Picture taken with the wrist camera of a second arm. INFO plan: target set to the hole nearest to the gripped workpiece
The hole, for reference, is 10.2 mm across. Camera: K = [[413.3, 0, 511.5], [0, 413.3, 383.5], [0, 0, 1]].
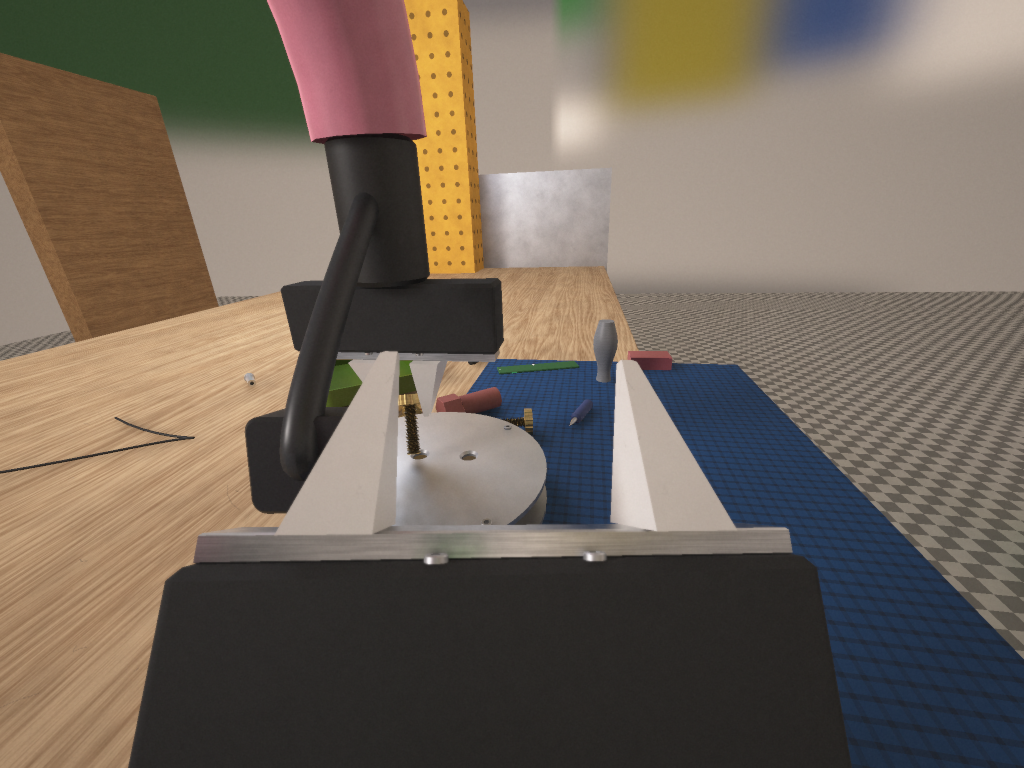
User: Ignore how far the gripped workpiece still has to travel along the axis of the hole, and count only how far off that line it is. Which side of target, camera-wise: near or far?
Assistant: Near.
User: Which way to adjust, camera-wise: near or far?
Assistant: Far.
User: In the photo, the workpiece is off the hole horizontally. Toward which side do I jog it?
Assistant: The right side
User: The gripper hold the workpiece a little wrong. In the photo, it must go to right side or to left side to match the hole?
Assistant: Right side
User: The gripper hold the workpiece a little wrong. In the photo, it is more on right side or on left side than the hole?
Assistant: Left side
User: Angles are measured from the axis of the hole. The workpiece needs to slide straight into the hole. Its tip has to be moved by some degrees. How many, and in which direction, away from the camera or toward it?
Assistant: 25 degrees, away from the camera.
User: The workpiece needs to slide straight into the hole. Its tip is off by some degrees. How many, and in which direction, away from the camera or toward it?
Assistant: 25 degrees, toward the camera.
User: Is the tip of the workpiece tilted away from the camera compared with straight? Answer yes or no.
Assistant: no
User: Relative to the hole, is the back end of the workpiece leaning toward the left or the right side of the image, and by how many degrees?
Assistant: Toward the right side, 3 degrees
